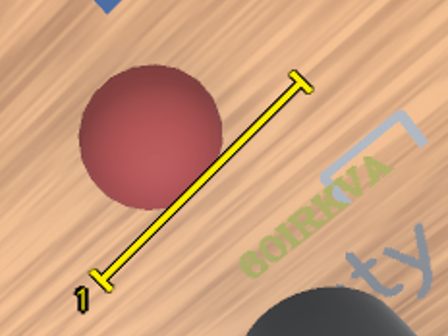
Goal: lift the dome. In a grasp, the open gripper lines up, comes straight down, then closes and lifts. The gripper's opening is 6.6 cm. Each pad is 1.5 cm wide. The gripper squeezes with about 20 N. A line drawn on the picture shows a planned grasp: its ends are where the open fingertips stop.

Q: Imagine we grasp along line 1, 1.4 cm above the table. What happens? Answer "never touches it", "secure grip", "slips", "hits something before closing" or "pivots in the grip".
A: slips
